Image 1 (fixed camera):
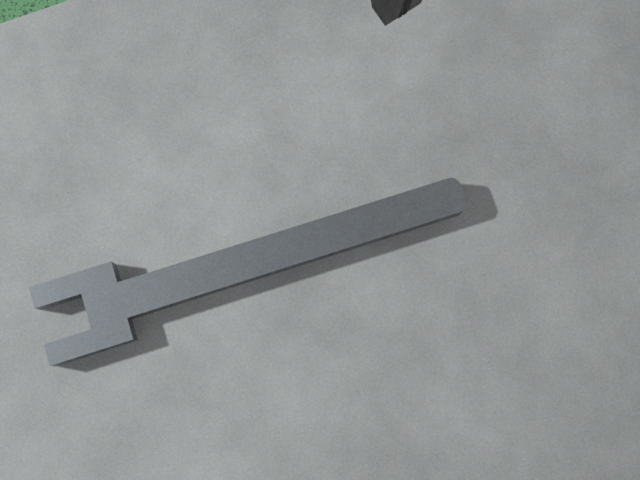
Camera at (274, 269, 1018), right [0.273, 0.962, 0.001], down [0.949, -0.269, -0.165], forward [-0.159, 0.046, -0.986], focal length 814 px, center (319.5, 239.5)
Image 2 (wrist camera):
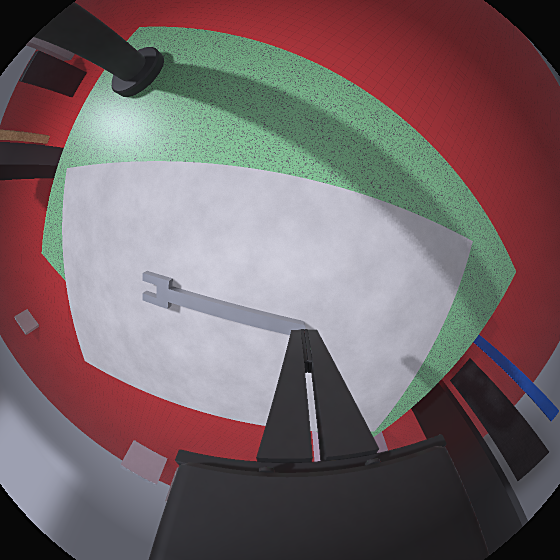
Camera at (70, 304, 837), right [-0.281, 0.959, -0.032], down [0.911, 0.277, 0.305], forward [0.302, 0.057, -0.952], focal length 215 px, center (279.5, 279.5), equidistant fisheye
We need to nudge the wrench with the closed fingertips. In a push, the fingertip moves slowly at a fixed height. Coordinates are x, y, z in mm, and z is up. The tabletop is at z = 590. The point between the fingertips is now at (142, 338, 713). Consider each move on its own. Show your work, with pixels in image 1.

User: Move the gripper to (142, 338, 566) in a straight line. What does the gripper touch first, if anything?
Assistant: Path of the gripper's tip: (395, 7) to (372, 120)
Height above the table: 123 mm to -24 mm
After 124 mm, a finger hits the table at (378, 114).
Answer: The table

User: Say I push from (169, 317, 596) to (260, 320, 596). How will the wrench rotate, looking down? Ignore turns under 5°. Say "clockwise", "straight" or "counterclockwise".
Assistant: Center of mass: (235, 266)
Path: (353, 159) to (408, 322)
Looking along the push, its line passes 77 mm left of the center of mass.
Pushing on the left turns it clockwise.
Answer: clockwise

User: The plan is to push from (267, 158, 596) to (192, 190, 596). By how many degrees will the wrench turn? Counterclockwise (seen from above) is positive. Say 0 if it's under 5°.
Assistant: Center of mass: (235, 266)
Path: (104, 424) to (131, 264)
Looking along the push, its line passes 54 mm left of the center of mass.
Pushing on the left turns it clockwise.
Answer: -17

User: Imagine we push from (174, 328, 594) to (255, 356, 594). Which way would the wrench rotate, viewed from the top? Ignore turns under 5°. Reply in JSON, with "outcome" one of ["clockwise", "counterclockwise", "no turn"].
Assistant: Center of mass: (235, 266)
Path: (375, 164) to (471, 295)
Looking along the push, its line passes 92 mm left of the center of mass.
Pushing on the left turns it clockwise.
Answer: {"outcome": "clockwise"}

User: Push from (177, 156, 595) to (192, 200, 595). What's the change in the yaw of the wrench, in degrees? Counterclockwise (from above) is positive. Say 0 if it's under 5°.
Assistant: Center of mass: (235, 266)
Path: (62, 256) to (150, 261)
The line of the push goes through the center of mass.
That leaves almost no lever to turn it.
Answer: 0
